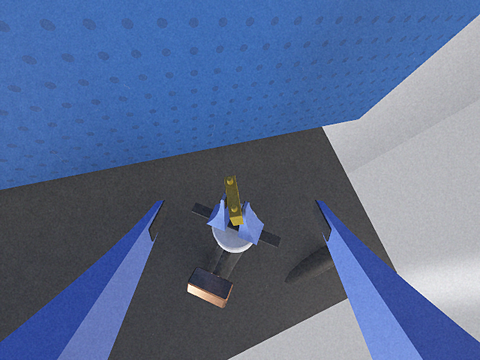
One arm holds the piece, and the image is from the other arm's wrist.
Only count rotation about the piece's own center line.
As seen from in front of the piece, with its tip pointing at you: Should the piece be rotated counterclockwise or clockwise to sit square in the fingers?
clockwise
